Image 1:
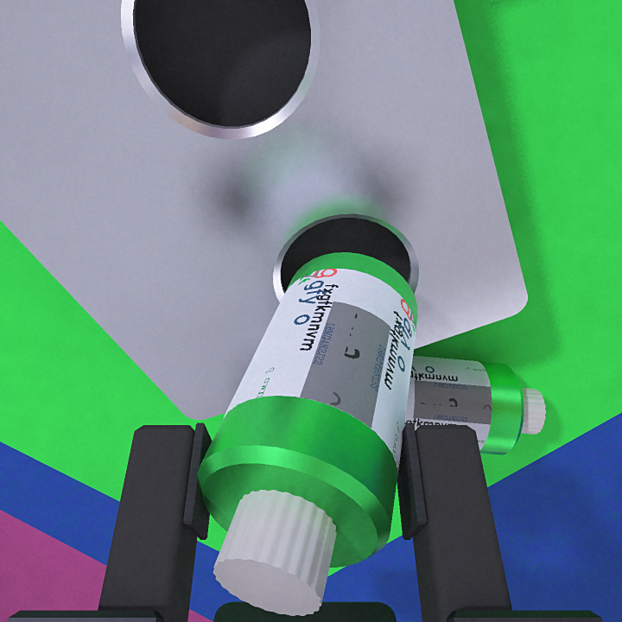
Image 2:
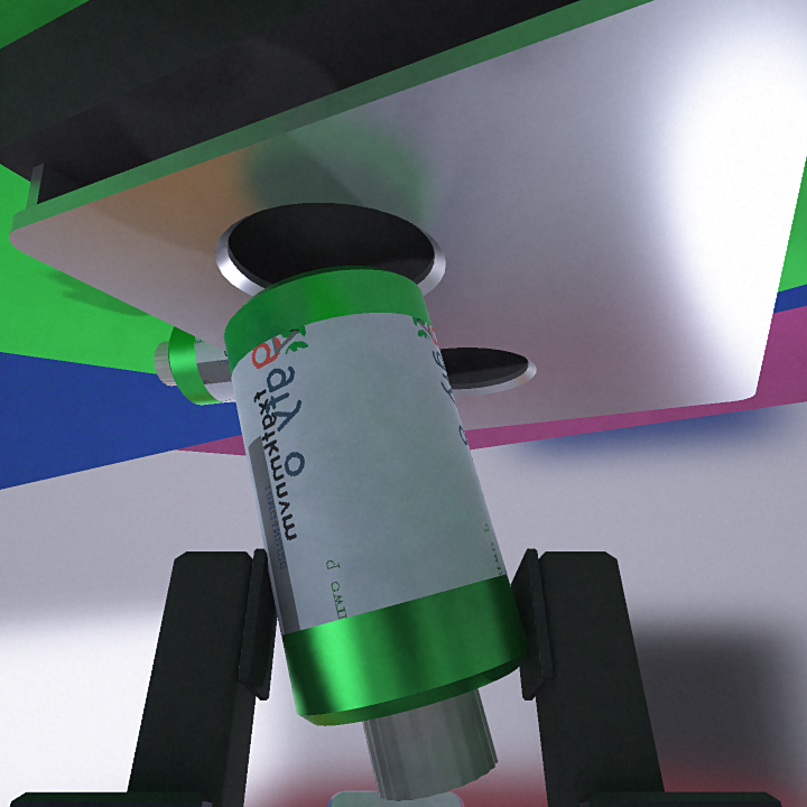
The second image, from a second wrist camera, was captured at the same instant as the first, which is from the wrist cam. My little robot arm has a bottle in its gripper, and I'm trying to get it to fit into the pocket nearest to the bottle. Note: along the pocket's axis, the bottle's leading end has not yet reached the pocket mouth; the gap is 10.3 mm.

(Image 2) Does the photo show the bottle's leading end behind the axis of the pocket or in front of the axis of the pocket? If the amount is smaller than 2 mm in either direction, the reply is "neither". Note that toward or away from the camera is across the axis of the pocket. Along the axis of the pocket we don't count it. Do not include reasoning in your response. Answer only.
neither
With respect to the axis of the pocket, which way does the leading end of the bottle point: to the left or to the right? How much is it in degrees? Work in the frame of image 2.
14.3 degrees left
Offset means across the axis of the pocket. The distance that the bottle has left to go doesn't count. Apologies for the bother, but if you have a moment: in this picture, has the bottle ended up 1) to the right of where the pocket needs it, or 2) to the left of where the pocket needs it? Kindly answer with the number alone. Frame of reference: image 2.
2
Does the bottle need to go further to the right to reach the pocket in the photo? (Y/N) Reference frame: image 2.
Y
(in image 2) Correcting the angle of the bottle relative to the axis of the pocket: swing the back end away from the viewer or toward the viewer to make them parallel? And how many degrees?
2.8 degrees away
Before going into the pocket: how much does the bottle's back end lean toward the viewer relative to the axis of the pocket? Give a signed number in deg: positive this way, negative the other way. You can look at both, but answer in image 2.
2.8
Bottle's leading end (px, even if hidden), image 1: [351, 305]
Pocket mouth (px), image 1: [345, 280]
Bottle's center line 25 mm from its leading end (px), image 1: [333, 366]
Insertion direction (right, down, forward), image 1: [0.00, -0.61, 0.80]
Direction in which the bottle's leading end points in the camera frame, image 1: [0.25, -0.60, 0.76]
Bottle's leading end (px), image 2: [324, 314]
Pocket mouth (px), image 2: [332, 268]
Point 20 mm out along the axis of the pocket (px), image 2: [329, 367]
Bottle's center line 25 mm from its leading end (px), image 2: [355, 442]
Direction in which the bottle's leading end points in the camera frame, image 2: [-0.25, -0.92, 0.29]
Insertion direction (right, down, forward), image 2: [0.00, -0.96, 0.28]
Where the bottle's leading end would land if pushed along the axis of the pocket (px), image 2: [325, 264]
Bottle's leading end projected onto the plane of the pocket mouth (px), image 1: [349, 284]
